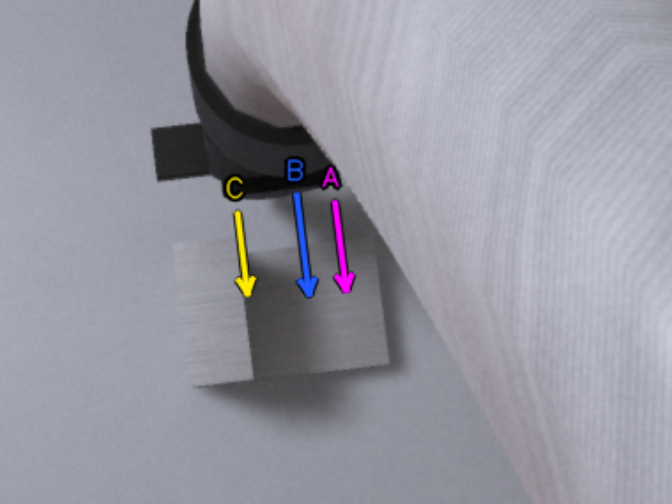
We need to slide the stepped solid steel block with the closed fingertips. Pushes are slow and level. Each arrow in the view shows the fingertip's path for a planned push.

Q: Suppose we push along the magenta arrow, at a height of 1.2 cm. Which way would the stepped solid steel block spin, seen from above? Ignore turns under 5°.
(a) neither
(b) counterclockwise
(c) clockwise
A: c
